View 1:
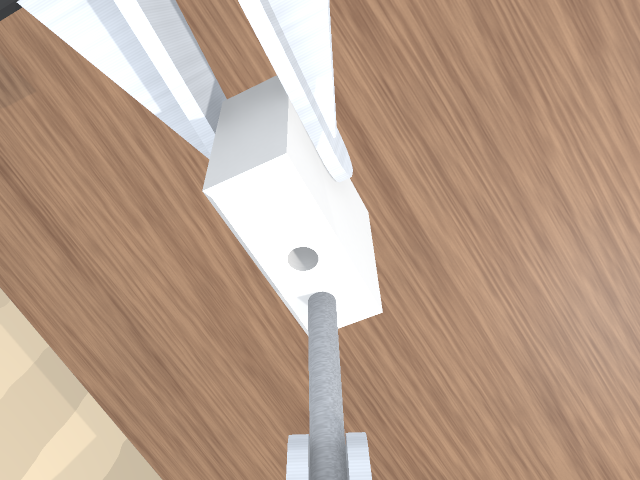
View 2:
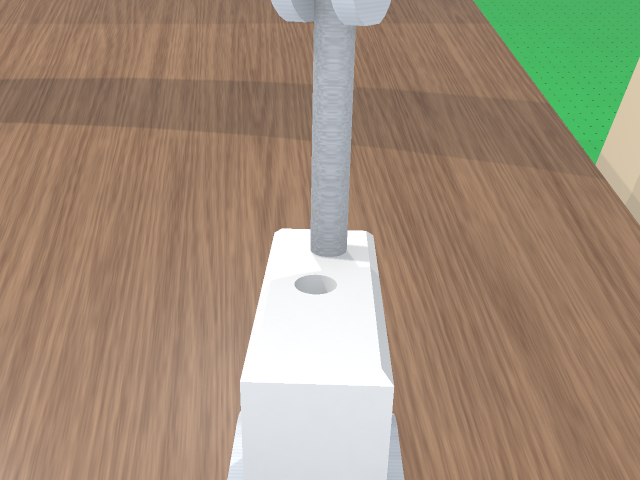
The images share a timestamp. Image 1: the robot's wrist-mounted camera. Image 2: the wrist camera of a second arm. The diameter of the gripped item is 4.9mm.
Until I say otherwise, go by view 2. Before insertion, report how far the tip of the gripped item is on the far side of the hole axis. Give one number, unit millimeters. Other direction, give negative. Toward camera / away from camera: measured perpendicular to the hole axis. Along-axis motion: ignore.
9.9
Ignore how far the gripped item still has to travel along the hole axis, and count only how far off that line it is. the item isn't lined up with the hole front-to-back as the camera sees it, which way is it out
back, away from the camera
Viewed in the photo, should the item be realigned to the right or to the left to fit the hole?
Left
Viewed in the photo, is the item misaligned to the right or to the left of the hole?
Right
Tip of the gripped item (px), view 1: (322,302)
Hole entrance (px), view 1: (302,259)
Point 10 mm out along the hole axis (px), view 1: (303,301)
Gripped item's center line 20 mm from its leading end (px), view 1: (325,395)
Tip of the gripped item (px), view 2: (328,249)
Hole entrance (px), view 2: (315,284)
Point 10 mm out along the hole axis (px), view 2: (317,205)
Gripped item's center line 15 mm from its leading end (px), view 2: (331,139)
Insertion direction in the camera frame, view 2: [-0.02, 0.92, 0.40]
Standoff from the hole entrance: 0.2 mm
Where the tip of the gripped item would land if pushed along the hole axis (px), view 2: (328,250)
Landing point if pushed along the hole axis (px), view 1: (321,301)
